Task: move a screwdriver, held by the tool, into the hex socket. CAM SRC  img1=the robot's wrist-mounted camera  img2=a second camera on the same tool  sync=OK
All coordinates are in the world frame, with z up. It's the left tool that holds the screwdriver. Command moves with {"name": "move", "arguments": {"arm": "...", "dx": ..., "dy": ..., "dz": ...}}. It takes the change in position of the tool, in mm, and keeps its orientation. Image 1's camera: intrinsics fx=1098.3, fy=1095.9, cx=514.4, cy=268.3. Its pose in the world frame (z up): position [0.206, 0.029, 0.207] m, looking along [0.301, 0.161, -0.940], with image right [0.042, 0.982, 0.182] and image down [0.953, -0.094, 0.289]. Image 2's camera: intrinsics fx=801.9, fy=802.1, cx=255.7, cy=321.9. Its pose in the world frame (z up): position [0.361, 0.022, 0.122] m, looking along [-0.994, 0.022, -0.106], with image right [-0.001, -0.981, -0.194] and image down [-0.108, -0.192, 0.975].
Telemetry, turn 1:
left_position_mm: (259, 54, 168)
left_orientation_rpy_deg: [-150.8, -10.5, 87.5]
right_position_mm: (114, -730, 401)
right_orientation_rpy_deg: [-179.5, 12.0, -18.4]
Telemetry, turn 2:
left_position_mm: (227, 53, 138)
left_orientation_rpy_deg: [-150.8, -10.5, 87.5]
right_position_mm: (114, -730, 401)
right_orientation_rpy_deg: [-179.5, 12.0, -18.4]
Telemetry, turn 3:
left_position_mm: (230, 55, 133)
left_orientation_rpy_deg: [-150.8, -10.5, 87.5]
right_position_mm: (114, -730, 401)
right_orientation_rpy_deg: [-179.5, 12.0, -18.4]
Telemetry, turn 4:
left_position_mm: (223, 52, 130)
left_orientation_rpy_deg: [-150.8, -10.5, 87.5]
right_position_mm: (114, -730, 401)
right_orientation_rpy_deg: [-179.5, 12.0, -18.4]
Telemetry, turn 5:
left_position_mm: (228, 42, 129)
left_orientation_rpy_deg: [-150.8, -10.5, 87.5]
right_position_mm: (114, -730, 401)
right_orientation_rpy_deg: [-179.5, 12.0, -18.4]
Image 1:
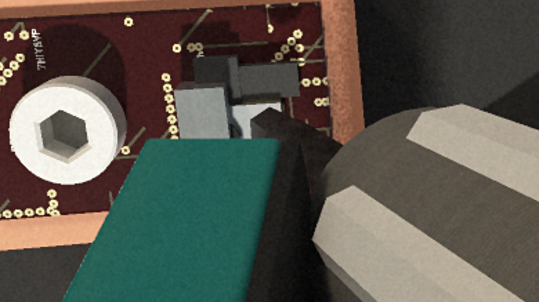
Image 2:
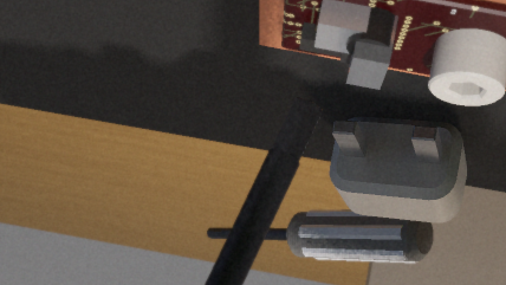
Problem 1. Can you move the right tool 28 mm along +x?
{"name": "move", "arguments": {"arm": "right", "dx": 28, "dy": 0, "dz": 0}}
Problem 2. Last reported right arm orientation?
[-179.5, 12.0, -18.4]
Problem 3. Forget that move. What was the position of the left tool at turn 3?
(230, 55, 133)
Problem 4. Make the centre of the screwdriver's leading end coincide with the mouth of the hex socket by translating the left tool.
{"name": "move", "arguments": {"arm": "left", "dx": 0, "dy": -26, "dz": -8}}
